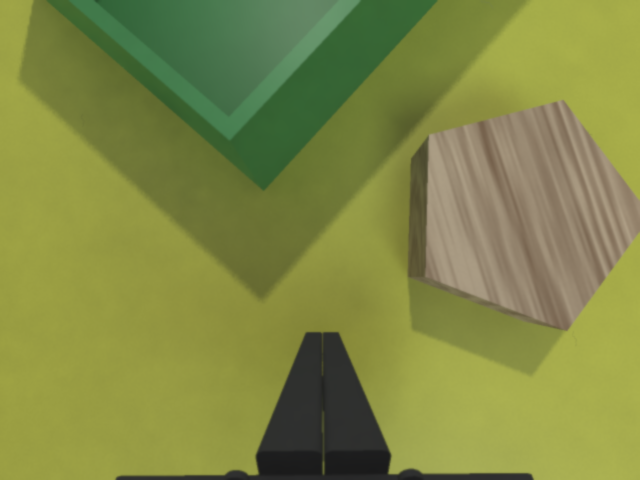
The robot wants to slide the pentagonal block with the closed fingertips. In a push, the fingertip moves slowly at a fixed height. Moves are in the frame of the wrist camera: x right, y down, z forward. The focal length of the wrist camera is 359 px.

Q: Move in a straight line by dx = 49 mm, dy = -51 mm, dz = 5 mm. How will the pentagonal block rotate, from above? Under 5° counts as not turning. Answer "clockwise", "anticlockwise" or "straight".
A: clockwise

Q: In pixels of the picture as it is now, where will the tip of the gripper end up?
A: (461, 186)
